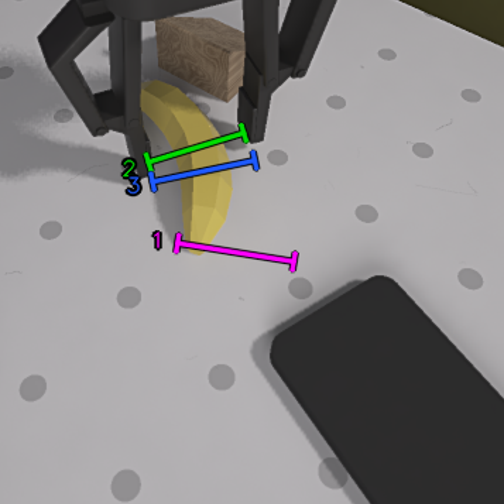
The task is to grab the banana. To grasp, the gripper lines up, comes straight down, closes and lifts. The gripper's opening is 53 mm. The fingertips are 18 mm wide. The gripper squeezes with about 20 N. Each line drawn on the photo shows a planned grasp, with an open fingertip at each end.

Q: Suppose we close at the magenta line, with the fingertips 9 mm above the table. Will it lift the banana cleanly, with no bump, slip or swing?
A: No
